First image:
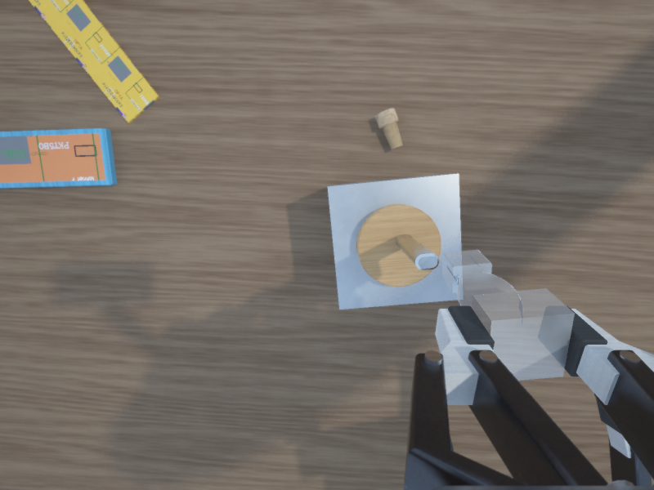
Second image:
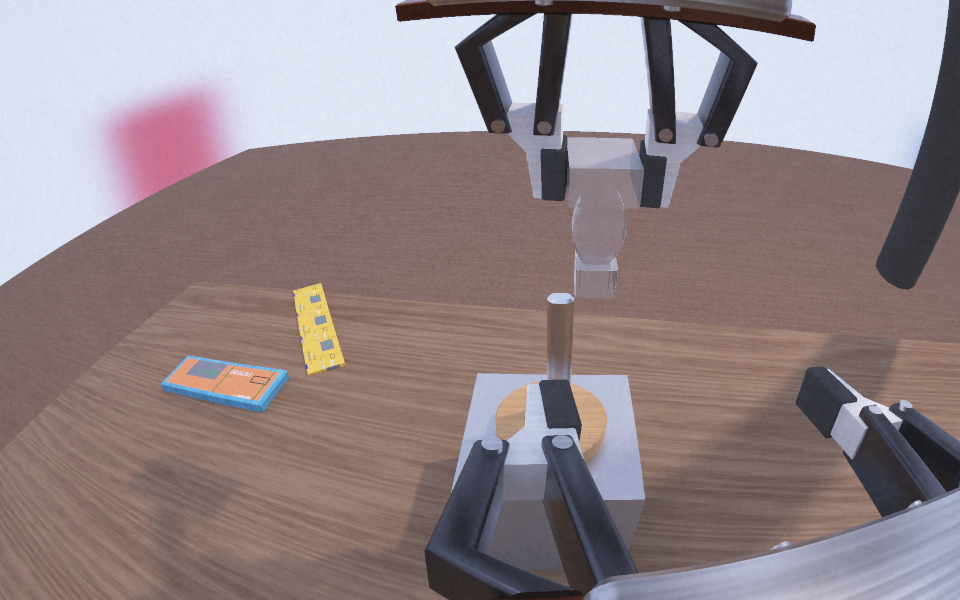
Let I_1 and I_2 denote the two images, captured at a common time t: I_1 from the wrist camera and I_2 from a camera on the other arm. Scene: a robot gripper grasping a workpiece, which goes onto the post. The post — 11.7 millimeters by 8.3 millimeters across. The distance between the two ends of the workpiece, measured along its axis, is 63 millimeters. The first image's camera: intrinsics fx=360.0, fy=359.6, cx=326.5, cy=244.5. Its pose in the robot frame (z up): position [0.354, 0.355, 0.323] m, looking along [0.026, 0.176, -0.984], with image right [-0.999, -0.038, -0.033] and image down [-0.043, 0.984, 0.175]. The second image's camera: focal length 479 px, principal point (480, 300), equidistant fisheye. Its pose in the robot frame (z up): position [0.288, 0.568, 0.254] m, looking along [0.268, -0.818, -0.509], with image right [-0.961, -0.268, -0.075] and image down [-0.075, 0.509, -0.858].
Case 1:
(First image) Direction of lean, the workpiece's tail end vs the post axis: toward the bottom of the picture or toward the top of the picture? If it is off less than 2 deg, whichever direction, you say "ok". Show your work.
Leading end at (460, 263)
50 mm back along its center line: (509, 326)
If it were straight, that would be at (509, 297)
The difference has a component of 30.3 px toward the bottom of the picture
At about 2.8 px/mm, that's 30.3 / 2.8 = 10.8 mm
Its tail end leans asin(10.8 / 50) = 12° that way, so its leading end points toward the top of the picture
=> Down
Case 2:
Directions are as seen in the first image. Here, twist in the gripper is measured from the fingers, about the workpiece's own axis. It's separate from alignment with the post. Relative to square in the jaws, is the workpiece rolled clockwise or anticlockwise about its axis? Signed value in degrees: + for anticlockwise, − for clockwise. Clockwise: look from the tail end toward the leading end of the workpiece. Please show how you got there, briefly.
Across its leading end, its midline runs from (442, 265) to (478, 261)
Square in the fingers, that would run from (442, 263) to (477, 263)
So it's rolled about 6° anticlockwise
=> 6
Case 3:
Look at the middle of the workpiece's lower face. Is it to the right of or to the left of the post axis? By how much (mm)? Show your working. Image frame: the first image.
Leading end at (460, 263), post at (427, 262)
Gap along the axis ≈ 4.9 mm
Pushed straight on, it lands at (457, 261)
Its miss has a component of 29.1 px to the right
Scale that way ≈ 2.07 px/mm
Offset = 29.1 / 2.07 = 14.1 mm
=> 14.1 mm right
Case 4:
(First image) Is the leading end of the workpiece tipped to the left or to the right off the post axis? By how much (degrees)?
2 deg left
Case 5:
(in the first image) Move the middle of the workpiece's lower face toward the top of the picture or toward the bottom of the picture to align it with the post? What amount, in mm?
0.6 mm down
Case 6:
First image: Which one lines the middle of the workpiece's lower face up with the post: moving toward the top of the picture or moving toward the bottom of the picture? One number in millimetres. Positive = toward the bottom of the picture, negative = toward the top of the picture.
0.6
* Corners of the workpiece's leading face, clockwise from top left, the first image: (442, 252), (478, 249), (477, 274), (442, 277)
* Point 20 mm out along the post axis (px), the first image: (439, 272)
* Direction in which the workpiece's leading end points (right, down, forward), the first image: [0.00, -0.38, 0.92]
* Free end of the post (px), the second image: (560, 296)
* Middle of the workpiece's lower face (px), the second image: (593, 287)
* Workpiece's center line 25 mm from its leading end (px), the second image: (597, 239)
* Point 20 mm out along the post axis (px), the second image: (560, 254)
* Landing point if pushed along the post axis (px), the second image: (593, 297)
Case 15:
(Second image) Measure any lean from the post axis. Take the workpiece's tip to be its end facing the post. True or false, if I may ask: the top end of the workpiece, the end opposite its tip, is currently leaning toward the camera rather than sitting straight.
True
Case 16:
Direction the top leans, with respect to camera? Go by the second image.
Toward the camera.
